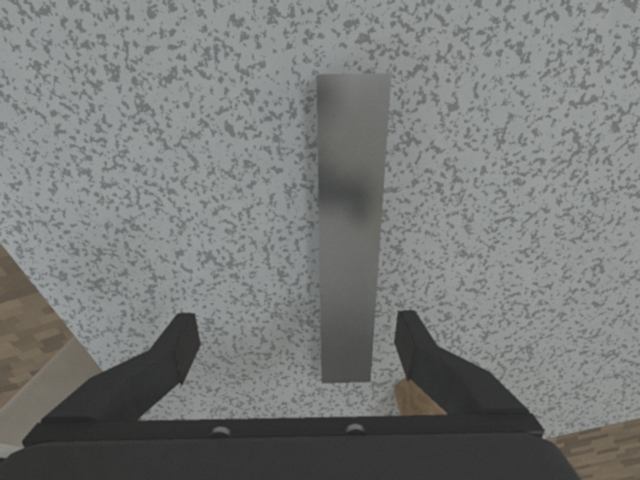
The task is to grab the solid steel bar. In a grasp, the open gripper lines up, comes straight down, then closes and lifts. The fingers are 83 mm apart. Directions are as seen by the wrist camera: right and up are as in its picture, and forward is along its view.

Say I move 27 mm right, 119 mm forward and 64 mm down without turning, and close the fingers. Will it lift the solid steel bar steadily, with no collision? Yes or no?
No

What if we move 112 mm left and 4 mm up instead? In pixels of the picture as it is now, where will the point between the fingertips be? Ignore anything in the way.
(30, 318)

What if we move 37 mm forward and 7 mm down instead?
(302, 321)
